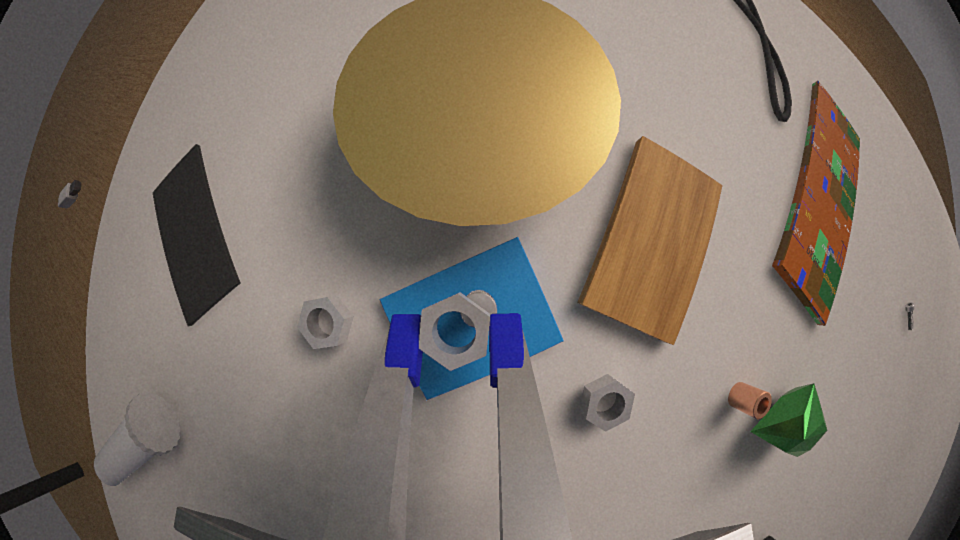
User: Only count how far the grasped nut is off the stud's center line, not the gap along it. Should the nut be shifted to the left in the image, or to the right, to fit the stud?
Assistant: It should be shifted to the right.

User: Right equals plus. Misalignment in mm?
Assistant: -6 mm

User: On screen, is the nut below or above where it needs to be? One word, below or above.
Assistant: below

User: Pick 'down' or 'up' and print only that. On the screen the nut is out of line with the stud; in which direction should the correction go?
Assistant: up
